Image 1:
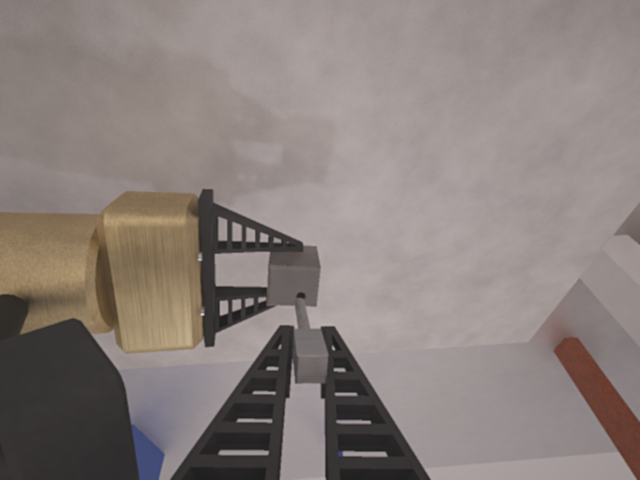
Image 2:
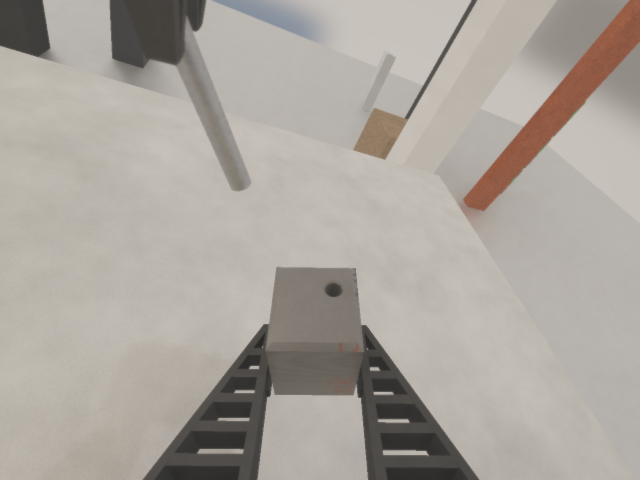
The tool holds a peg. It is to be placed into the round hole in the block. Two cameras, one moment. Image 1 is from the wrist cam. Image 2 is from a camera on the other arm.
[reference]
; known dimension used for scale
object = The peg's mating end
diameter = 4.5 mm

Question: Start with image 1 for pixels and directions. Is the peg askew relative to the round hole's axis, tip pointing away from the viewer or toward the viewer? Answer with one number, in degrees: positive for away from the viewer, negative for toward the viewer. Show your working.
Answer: Tip at (299, 302)
50 mm back along its center line: (311, 366)
If it were straight, that would be at (303, 397)
The difference has a component of 26.6 px toward the viewer
At about 2.64 px/mm, that's 26.6 / 2.64 = 10.1 mm
Its rear end leans asin(10.1 / 50) = 12° that way, so its tip points away from the viewer
Answer: 12

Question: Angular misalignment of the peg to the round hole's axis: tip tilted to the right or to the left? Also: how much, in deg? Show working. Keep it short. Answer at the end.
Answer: Tip at (299, 302)
50 mm back along its center line: (311, 366)
If it were straight, that would be at (303, 397)
The difference has a component of 8.8 px to the right
At about 3.47 px/mm, that's 8.8 / 3.47 = 2.5 mm
Its rear end leans asin(2.5 / 50) = 3° that way, so its tip points to the left
Answer: 3° left

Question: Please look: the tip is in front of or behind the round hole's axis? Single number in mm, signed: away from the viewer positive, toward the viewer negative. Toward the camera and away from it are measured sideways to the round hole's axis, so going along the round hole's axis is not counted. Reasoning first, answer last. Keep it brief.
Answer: Image 1: tip at (299, 302), round hole at (300, 296)
Image 2: tip at (241, 185), round hole at (333, 288)
Let g be the gap along the axis, d the offset away from image 1's camera, and s the offset to the right in image 1
s ≈ -0.8 mm
In image 1 it looks 2.5 mm out along the axis: 0.53 g + 0.85 d = 2.5
In image 2 it looks -20.9 mm across the axis (right is positive): 0.98 d - 0.21 s = -20.9
Solving: g = 39.2 mm, d = -21.5 mm
Answer: -21.5
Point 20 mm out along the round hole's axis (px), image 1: (301, 317)
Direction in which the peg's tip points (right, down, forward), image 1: [-0.13, -0.18, 0.98]
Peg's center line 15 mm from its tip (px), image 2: (212, 116)
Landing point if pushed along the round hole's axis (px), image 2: (261, 296)
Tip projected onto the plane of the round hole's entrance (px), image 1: (297, 262)

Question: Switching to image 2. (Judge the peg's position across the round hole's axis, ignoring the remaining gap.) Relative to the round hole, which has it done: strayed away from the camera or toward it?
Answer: toward
